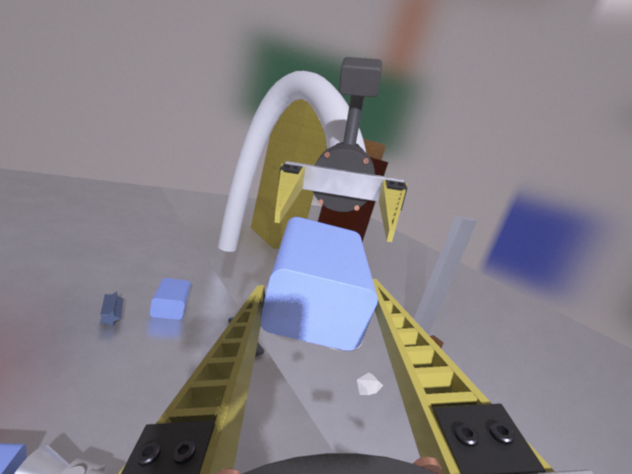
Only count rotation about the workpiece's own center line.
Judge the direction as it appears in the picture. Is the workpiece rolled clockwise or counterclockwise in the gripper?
Clockwise
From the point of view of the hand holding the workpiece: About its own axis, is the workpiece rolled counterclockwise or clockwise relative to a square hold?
Clockwise
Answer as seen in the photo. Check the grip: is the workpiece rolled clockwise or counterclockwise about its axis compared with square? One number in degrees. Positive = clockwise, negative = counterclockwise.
18
